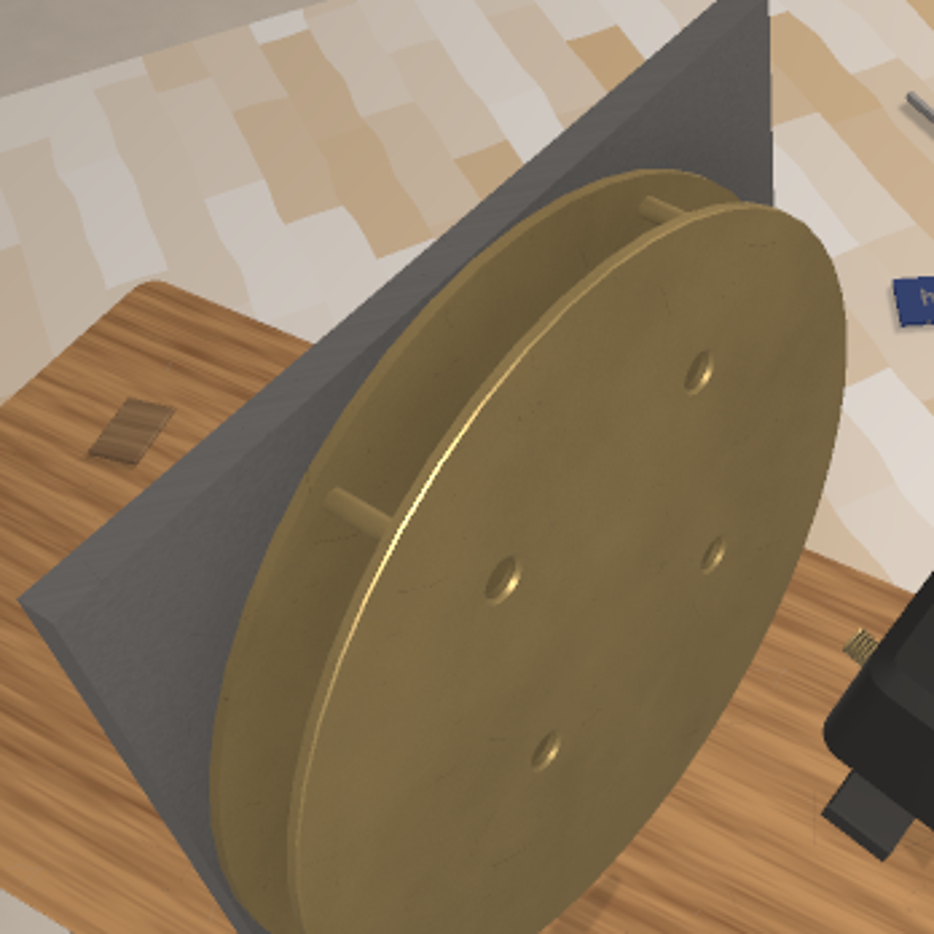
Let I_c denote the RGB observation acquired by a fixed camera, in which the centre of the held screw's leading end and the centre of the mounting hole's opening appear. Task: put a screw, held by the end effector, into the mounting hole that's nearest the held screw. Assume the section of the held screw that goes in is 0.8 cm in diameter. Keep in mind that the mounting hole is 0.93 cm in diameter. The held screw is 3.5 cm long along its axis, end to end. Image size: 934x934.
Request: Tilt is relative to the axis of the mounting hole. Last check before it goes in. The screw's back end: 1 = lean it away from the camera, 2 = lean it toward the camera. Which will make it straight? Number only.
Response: 2
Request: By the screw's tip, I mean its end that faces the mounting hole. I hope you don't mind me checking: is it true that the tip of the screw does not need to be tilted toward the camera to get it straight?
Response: Yes
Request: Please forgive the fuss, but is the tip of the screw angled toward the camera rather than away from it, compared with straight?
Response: Yes
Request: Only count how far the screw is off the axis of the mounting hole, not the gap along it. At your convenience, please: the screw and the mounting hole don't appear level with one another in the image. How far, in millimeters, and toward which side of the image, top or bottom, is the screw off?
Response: Toward the bottom, 2.1 mm
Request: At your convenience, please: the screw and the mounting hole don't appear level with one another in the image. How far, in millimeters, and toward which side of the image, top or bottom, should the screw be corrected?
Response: Toward the top, 2.1 mm
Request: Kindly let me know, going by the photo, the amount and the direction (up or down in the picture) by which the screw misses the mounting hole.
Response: Down, 2.1 mm
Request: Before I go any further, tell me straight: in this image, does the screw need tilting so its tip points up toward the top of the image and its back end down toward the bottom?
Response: No
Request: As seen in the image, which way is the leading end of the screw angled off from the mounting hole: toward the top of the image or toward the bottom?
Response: top
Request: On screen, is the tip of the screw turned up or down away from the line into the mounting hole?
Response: up
